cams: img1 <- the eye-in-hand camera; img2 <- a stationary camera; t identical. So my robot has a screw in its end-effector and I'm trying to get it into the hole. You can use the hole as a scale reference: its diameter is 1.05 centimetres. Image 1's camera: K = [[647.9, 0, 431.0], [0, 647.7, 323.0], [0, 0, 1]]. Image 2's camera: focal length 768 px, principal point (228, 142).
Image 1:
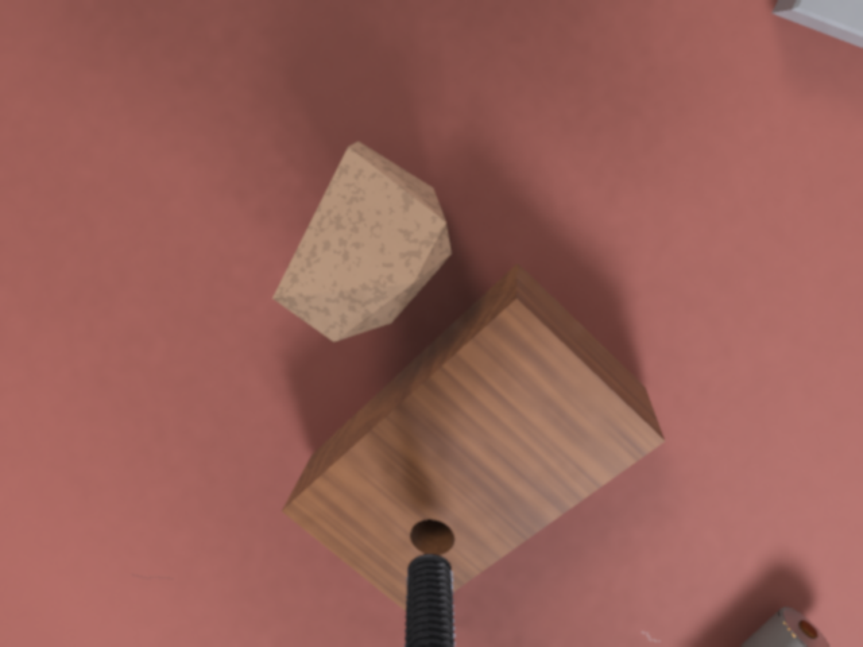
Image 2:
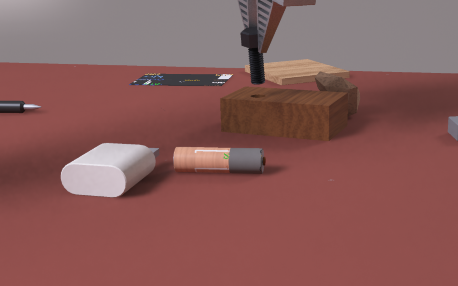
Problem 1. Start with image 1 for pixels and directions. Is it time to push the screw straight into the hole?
Not yet. Swing the screw's tail end 8.6° left and 5.6° toward the camera, pivoting on its tip. Move the screw 1 mm left. Then guide it straight in.
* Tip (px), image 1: (429, 568)
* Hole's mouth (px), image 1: (432, 537)
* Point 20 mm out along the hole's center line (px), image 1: (419, 604)
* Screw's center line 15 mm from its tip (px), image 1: (429, 630)
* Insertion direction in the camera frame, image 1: [0.13, -0.38, 0.92]
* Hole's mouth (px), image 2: (258, 96)
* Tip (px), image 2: (258, 82)
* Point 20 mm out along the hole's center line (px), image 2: (257, 67)
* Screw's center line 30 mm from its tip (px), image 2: (254, 39)
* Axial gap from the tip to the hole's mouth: 10 mm
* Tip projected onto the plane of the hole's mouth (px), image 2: (258, 96)
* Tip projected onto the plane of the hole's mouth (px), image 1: (435, 537)

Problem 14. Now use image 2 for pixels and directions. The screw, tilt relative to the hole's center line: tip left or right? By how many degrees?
Right, 3.6°

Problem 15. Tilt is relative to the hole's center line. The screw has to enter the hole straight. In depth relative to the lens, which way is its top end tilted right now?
Toward the lens
